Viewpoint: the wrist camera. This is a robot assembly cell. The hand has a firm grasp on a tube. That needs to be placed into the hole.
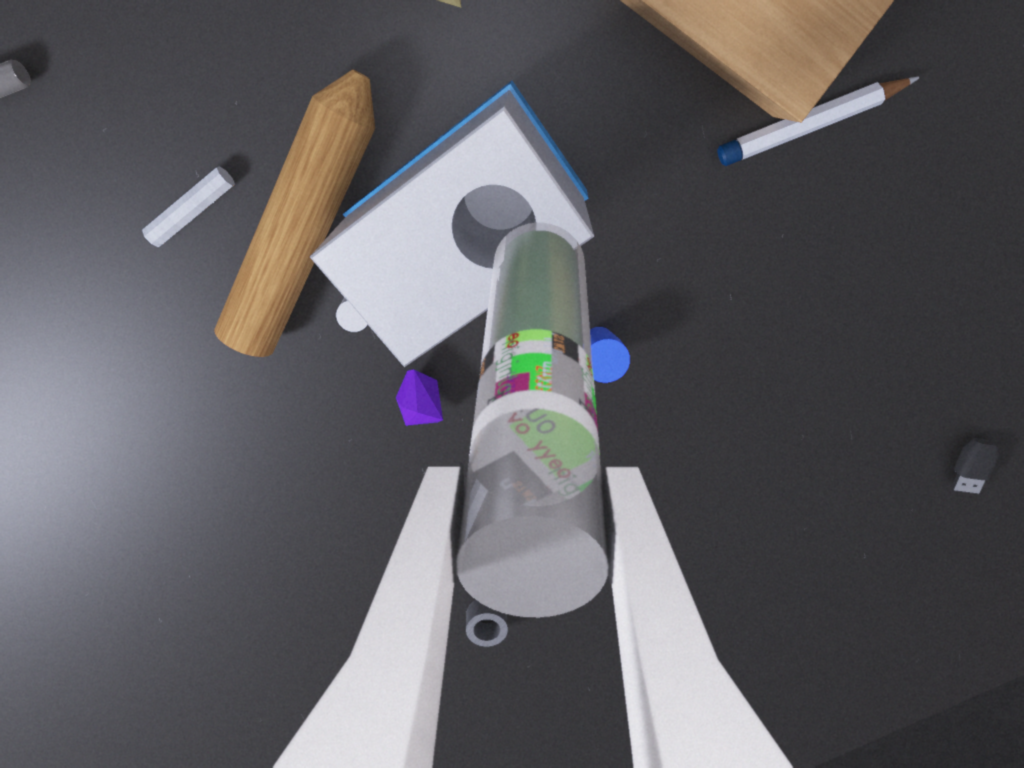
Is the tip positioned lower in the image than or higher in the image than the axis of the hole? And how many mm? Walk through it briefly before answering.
Tip at (539, 263), hole at (494, 227)
Gap along the axis ≈ 30.2 mm
Pushed straight in, it lands at (538, 237)
Its miss has a component of 9.8 px toward the bottom of the picture
Scale that way ≈ 2.84 px/mm
Offset = 9.8 / 2.84 = 3.5 mm
Answer: 3.5 mm lower
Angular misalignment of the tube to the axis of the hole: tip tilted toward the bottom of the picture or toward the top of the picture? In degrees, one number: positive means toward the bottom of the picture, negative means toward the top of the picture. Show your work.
Tip at (539, 263)
50 mm back along its center line: (537, 352)
If it were straight, that would be at (540, 320)
The difference has a component of 33.4 px toward the bottom of the picture
At about 3.59 px/mm, that's 33.4 / 3.59 = 9.3 mm
Its tail end leans asin(9.3 / 50) = 11° that way, so its tip points toward the top of the picture
Answer: -11
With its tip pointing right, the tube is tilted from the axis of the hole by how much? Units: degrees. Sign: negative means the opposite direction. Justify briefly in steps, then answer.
Tip at (539, 263)
50 mm back along its center line: (537, 352)
If it were straight, that would be at (540, 320)
The difference has a component of 3.1 px left
At about 3.87 px/mm, that's 3.1 / 3.87 = 0.8 mm
Its tail end leans asin(0.8 / 50) = 1° that way, so its tip points right
Answer: 1
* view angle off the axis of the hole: 14°
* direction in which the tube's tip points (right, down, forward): [0.04, -0.59, 0.80]
